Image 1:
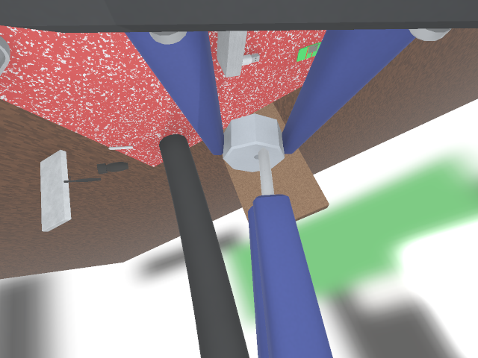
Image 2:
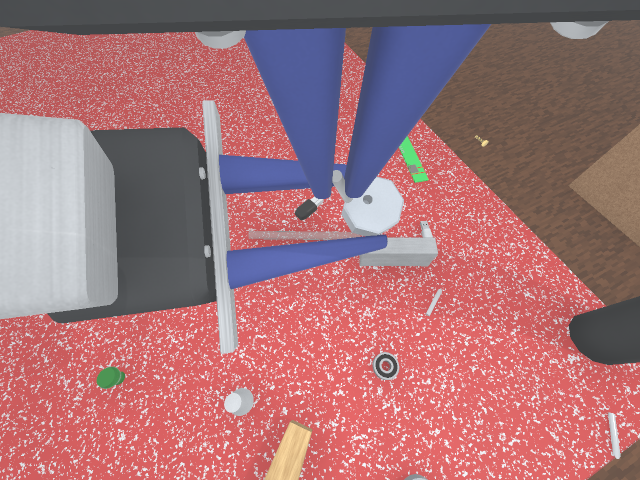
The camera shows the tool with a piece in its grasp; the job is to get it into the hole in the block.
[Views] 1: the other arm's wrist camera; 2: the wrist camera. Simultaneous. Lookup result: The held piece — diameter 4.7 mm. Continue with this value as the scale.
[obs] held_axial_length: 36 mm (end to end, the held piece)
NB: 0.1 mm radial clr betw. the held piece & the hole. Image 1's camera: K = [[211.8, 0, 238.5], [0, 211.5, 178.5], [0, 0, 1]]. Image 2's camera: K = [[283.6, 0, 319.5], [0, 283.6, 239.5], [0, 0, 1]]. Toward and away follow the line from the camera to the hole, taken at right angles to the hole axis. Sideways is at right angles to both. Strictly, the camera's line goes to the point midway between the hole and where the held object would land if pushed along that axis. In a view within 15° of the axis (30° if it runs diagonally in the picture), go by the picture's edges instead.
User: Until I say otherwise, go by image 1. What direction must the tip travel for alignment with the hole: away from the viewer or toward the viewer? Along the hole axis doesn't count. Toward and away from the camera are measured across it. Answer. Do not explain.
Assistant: away
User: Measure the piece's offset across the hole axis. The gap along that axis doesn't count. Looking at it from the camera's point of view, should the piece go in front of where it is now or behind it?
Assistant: behind
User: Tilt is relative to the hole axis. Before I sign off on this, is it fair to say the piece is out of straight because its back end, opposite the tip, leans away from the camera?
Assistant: No
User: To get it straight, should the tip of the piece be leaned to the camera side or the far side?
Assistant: Lean it 13.3° to the camera side.
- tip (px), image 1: [263, 148]
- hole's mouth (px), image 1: [259, 157]
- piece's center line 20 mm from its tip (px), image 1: [267, 185]
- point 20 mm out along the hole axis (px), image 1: [261, 195]
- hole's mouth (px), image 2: [367, 199]
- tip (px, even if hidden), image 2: [348, 199]
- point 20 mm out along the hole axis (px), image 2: [375, 186]
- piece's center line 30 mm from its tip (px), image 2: [338, 181]
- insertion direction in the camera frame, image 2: [0.00, 0.14, 0.99]
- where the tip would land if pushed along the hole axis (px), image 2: [348, 200]
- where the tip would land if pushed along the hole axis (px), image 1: [262, 146]
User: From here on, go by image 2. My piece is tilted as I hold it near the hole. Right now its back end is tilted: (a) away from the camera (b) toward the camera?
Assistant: b
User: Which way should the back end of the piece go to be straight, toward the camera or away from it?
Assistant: Away from the camera, by 7.5°.
